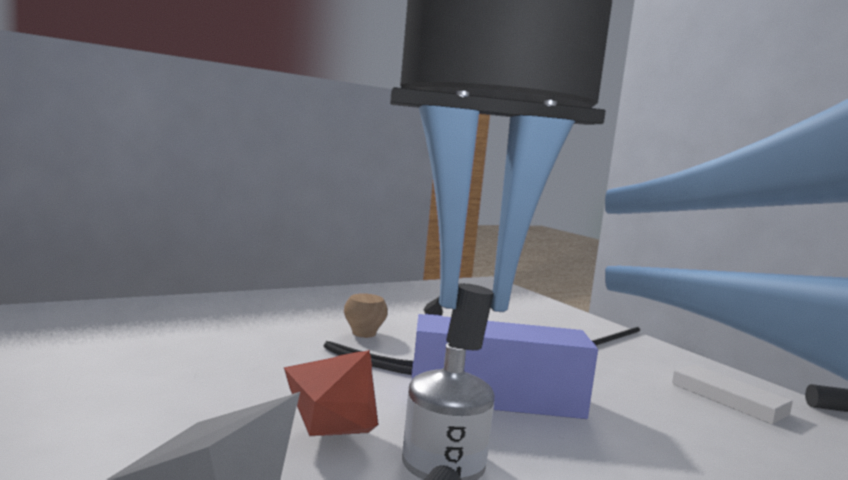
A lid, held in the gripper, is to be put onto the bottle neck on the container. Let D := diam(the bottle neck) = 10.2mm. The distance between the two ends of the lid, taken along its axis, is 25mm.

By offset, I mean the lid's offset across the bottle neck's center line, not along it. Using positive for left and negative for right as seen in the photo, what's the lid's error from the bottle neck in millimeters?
-3.4 mm
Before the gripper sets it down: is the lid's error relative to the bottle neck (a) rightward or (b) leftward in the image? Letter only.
a
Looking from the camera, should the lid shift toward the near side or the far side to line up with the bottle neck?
Far side
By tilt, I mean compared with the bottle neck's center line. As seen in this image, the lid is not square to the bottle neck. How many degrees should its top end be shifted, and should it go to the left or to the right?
6 degrees, to the left
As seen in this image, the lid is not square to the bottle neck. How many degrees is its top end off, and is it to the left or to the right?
6 degrees, to the right
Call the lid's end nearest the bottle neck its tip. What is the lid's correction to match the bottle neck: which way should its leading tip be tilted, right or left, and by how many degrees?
Right, 6 degrees
